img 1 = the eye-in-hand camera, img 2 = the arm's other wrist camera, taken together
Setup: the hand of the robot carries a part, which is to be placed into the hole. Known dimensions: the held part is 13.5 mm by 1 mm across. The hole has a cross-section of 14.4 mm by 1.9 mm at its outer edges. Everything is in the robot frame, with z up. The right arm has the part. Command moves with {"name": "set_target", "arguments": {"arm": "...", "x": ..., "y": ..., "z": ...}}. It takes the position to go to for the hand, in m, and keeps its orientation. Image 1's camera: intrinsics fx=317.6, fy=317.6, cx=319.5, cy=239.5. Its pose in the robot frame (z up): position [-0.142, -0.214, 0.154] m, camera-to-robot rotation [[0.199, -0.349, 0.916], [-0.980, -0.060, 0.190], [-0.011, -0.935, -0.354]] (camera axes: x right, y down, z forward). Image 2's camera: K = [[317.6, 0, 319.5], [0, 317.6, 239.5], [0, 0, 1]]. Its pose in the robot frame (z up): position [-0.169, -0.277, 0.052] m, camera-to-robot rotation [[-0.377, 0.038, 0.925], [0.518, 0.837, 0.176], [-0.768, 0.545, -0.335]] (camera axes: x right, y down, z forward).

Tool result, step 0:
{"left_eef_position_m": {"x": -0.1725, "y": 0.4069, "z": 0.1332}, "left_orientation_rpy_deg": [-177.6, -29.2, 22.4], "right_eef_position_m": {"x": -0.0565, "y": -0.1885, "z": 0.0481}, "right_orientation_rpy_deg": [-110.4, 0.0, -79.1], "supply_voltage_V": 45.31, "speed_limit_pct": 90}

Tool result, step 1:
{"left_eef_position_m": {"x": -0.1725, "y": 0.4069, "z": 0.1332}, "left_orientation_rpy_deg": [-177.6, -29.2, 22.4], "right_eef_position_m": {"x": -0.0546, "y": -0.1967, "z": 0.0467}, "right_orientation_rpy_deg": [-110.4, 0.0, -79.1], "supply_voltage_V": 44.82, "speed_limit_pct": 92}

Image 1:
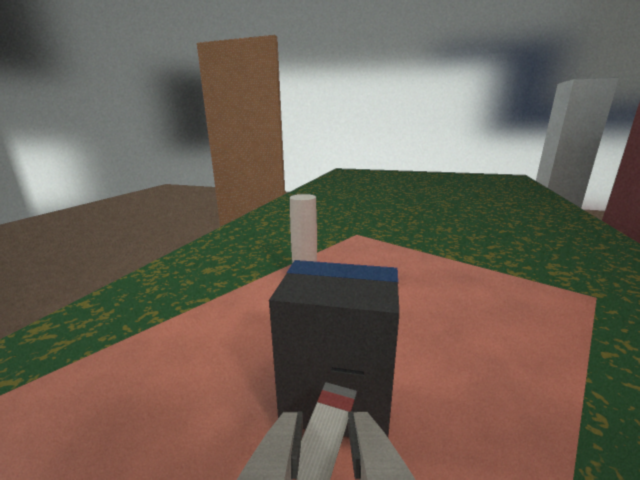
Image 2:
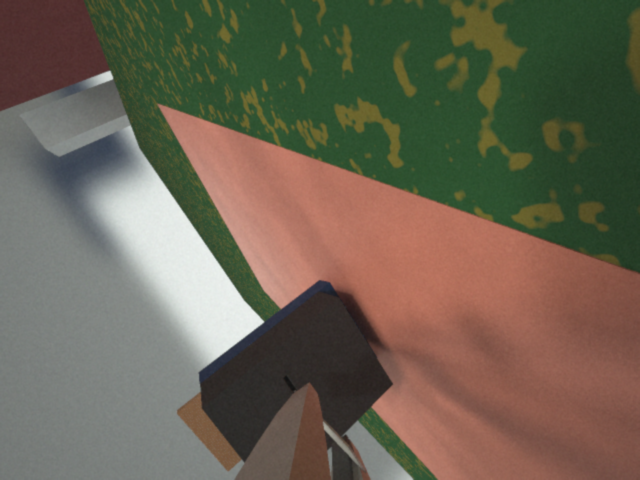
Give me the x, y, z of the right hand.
{"x": -0.0546, "y": -0.1967, "z": 0.0467}
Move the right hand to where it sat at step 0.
{"name": "set_target", "arguments": {"arm": "right", "x": -0.0565, "y": -0.1885, "z": 0.0481}}
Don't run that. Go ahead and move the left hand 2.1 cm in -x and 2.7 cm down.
{"name": "set_target", "arguments": {"arm": "left", "x": -0.1935, "y": 0.4069, "z": 0.1062}}
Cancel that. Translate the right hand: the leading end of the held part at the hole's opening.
{"name": "set_target", "arguments": {"arm": "right", "x": -0.0448, "y": -0.1983, "z": 0.0464}}
